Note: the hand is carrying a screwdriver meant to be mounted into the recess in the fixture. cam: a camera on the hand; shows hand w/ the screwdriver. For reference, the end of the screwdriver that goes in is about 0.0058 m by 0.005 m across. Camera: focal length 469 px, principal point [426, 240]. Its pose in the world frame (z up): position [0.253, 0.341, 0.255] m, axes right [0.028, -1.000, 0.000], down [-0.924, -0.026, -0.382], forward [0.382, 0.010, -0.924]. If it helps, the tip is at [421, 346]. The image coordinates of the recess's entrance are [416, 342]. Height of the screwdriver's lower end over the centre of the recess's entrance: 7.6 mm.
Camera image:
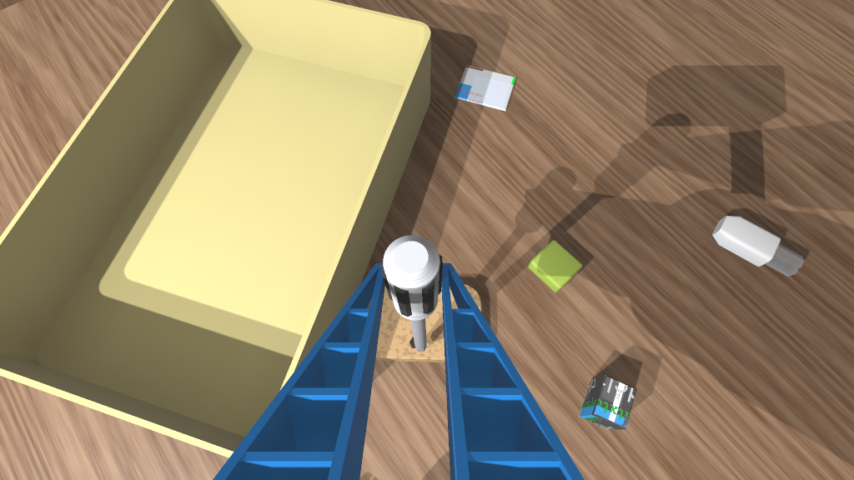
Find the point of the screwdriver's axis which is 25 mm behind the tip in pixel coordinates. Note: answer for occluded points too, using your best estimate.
[419, 336]

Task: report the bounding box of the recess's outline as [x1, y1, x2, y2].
[410, 336, 421, 347]

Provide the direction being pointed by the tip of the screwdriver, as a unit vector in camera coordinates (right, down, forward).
[0.01, 0.39, 0.92]

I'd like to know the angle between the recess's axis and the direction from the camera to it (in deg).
10.3

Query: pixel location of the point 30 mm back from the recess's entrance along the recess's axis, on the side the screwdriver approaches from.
[414, 330]

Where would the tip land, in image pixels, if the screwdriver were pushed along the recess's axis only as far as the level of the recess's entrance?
[421, 349]

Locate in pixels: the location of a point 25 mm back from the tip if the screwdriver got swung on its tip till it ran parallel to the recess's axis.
[420, 337]

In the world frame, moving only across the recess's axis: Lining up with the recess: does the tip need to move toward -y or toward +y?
+y

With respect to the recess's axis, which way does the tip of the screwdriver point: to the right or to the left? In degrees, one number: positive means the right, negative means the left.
0.5

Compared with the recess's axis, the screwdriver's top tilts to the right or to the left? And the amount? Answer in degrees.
0.5° left

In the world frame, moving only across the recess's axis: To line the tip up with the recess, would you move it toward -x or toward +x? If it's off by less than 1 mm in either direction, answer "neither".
+x

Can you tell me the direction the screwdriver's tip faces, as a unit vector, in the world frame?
[-0.01, -0.01, -1.00]

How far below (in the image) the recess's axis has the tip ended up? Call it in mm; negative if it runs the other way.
3.7

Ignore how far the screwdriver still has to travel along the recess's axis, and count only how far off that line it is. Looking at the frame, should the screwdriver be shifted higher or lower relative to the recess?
Higher

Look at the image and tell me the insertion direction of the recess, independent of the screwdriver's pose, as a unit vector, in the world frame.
[0.00, 0.00, -1.00]

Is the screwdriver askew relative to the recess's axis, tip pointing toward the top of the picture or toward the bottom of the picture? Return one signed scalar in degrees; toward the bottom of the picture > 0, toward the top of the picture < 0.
0.7

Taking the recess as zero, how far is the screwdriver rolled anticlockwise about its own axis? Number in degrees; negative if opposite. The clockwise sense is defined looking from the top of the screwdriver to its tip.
1.6

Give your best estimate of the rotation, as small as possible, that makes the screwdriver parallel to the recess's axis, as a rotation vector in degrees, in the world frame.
[1, -1, 0]

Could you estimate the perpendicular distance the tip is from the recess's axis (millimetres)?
4.6
